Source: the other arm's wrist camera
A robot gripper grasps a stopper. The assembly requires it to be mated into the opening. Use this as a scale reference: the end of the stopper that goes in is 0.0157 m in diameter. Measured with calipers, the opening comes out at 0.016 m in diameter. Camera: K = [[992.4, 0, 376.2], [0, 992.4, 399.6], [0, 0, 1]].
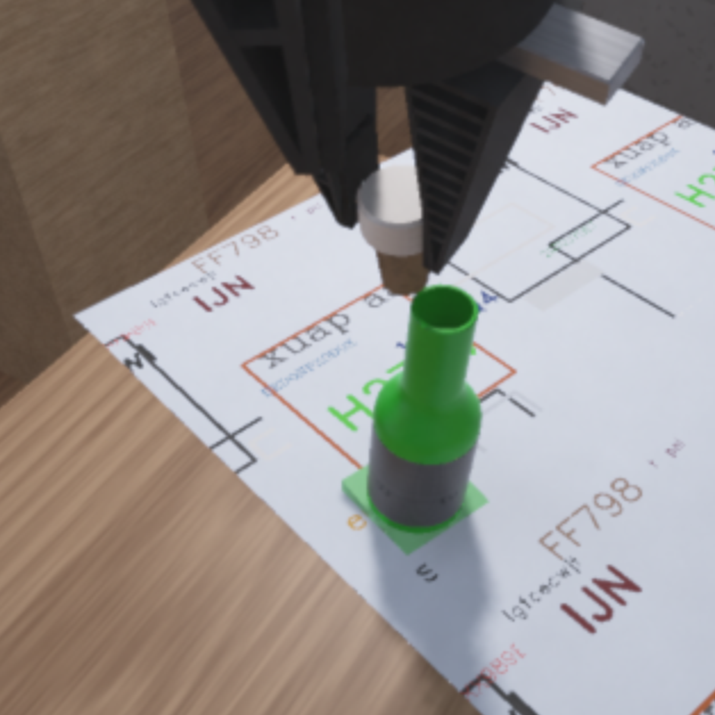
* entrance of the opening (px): [444, 307]
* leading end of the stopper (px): [405, 276]
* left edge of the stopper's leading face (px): [381, 275]
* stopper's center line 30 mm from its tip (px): [401, 198]
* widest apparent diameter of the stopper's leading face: 49 px
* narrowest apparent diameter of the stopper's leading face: 37 px
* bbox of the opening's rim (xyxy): [415, 286, 473, 329]
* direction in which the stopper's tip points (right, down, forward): [0.06, 0.55, 0.83]
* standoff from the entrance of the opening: 4 mm
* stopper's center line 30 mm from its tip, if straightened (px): [414, 191]
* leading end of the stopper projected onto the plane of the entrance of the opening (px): [404, 286]
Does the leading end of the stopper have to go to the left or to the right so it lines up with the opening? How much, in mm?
right, 12 mm
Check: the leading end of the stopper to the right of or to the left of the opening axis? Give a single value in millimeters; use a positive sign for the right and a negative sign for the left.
-12
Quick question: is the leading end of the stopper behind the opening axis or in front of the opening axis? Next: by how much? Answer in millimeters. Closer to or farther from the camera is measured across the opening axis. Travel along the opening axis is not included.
behind, 6 mm
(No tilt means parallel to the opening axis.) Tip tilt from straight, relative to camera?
6° away from the camera.
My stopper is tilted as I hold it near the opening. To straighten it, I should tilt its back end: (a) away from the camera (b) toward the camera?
a
